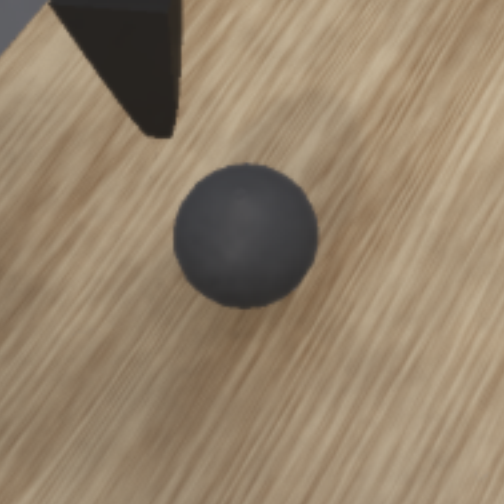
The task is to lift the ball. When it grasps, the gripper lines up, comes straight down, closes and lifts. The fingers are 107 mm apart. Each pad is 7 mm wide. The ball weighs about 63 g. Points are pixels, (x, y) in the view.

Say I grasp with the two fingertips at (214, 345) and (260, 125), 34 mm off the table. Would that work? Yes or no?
Yes
